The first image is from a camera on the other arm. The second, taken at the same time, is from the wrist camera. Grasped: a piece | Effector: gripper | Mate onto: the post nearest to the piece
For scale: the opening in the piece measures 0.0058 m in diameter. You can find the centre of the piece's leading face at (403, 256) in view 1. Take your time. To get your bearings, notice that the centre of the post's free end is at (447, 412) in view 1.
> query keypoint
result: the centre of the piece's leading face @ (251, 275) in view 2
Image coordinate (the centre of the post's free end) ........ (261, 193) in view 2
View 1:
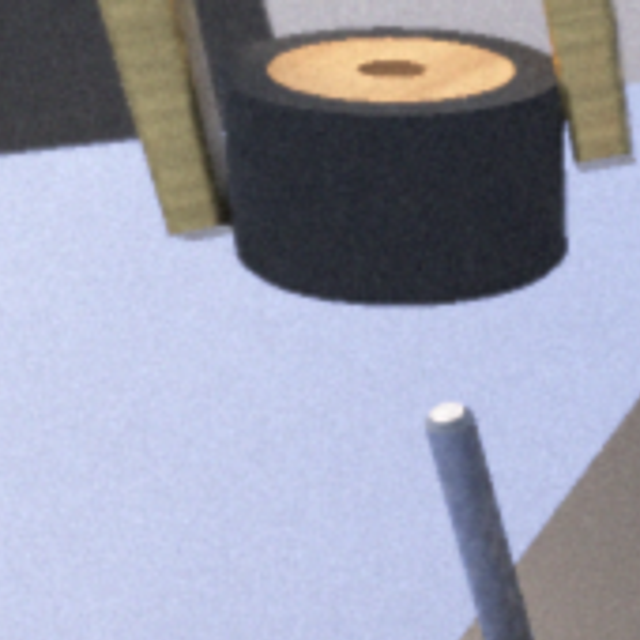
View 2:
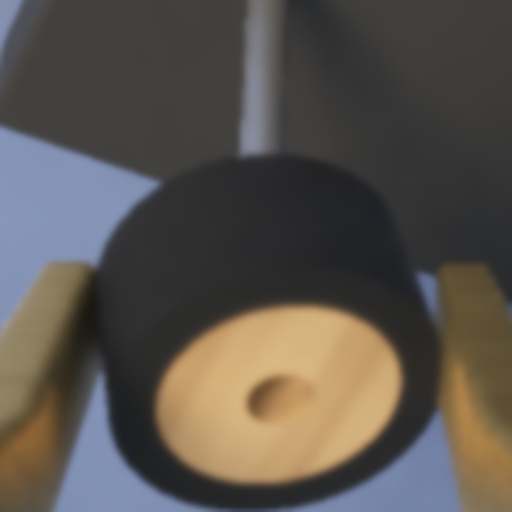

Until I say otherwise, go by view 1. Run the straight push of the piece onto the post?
No. Tilt the piece's rear end 12° left and 8° to the near side, pivoting on its leading end. Move the piece 4 mm to the near side. Then push it straight on.
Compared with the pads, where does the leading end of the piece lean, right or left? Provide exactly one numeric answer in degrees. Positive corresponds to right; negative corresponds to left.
-11
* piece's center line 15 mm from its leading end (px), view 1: (392, 79)
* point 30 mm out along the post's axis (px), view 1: (359, 91)
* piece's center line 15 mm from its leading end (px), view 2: (278, 392)
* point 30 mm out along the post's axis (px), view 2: (252, 450)
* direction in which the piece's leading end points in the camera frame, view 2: [-0.19, -0.63, 0.76]
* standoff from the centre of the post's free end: 14 mm
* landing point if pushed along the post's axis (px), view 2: (255, 168)
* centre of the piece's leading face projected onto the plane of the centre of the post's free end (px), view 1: (440, 393)
